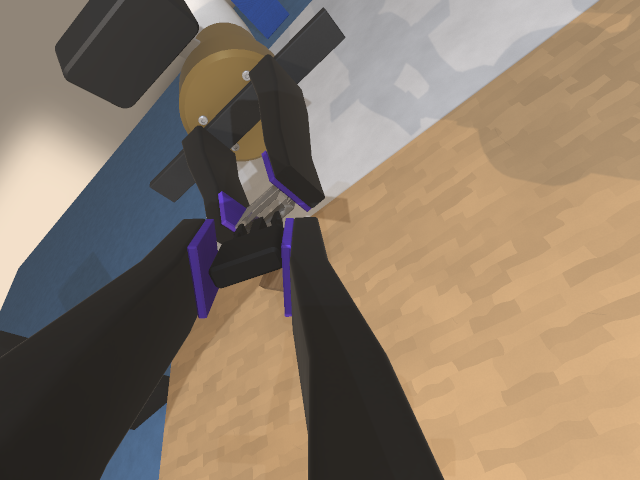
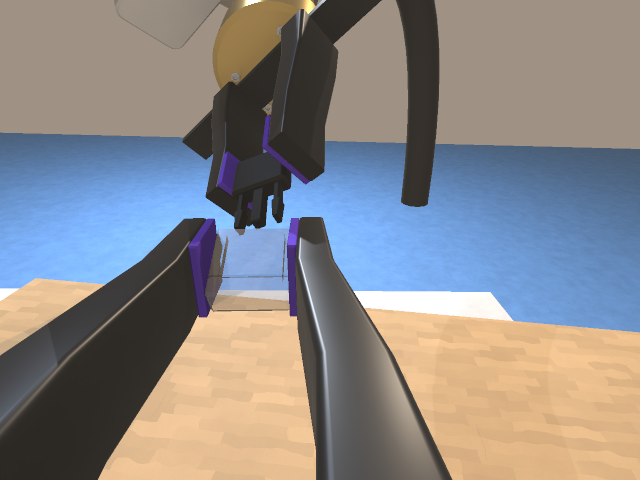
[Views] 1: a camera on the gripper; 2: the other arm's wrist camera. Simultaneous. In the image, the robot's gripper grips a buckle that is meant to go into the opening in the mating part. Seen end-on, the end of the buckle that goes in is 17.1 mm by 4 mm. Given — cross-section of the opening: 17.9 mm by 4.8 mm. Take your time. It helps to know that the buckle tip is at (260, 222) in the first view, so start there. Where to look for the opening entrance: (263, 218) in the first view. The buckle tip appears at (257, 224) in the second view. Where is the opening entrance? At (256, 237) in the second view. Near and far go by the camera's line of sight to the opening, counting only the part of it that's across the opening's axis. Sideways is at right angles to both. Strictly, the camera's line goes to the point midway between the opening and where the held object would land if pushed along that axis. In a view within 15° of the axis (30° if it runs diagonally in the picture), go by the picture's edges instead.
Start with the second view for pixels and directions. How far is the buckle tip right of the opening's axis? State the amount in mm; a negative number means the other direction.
0

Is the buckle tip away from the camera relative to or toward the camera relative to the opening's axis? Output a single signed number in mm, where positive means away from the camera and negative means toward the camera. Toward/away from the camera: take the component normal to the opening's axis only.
0
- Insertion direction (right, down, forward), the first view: [0.03, -0.39, 0.92]

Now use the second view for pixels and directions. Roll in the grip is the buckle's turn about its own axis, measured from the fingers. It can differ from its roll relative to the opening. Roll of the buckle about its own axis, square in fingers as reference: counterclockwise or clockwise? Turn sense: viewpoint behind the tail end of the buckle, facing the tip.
Counterclockwise
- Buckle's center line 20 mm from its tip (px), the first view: (253, 245)
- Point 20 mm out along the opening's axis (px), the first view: (253, 239)
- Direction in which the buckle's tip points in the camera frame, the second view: [0.04, 0.72, -0.69]
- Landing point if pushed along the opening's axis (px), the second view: (256, 237)
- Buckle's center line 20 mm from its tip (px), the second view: (261, 185)

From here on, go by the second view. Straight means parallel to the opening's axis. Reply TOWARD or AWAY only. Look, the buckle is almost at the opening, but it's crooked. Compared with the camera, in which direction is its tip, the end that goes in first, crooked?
TOWARD

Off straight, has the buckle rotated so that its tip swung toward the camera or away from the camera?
Toward the camera
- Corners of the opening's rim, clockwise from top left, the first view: (242, 228), (276, 198), (286, 207), (251, 237)
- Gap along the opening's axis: 5 mm
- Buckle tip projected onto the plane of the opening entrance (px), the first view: (263, 217)
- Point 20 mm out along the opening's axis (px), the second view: (261, 194)

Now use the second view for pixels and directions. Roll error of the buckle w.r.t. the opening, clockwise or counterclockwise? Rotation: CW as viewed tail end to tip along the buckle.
Clockwise

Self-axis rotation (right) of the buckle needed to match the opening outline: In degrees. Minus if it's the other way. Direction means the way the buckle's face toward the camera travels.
21
